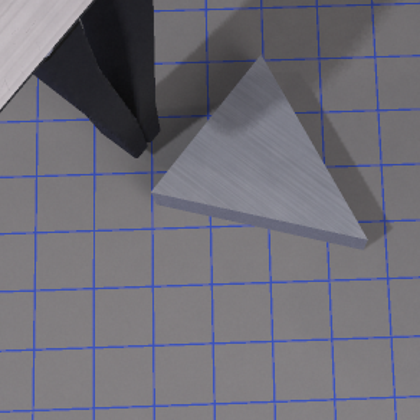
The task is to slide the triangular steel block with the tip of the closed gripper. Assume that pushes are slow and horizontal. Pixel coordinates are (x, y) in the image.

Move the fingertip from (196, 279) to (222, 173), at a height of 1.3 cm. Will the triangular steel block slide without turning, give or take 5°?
No
